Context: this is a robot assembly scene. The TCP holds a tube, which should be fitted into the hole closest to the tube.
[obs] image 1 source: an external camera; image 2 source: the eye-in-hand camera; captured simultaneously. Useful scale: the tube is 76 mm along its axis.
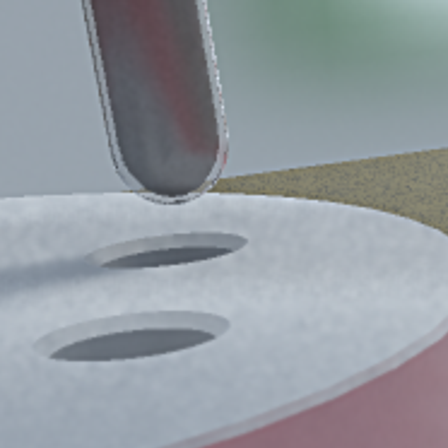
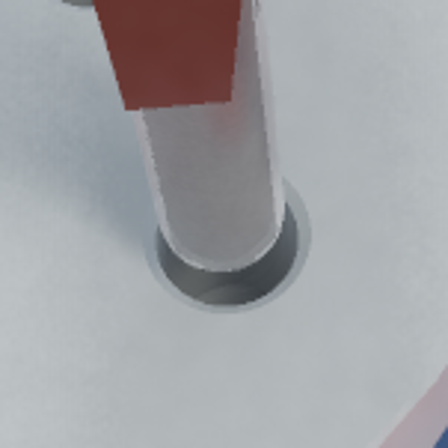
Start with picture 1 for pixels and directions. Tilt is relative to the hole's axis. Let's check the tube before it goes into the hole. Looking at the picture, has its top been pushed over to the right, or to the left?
Left
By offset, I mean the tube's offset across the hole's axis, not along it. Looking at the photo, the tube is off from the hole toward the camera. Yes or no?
Yes
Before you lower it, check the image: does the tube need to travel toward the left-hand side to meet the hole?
Yes
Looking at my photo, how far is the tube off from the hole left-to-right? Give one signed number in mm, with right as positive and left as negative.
+2.1 mm
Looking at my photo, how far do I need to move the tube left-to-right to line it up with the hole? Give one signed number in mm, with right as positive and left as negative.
-2.1 mm
